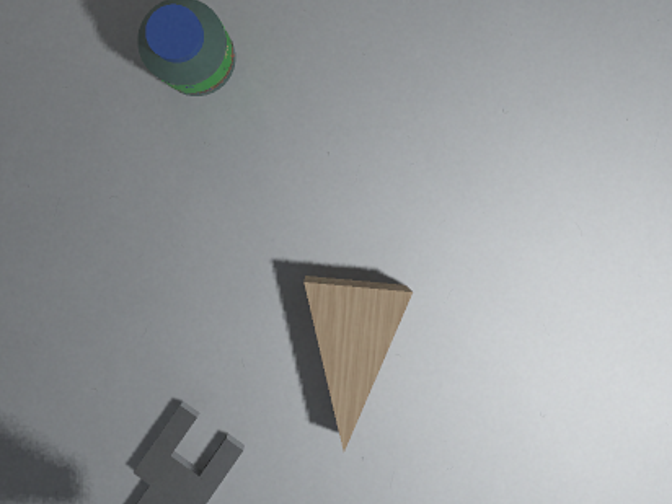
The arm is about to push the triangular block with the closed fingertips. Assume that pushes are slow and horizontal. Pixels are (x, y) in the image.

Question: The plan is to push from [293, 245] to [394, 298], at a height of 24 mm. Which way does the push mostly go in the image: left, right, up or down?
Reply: right

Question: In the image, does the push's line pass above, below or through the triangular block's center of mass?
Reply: Above it

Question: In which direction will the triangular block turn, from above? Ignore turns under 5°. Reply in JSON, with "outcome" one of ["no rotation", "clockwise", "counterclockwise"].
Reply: {"outcome": "clockwise"}
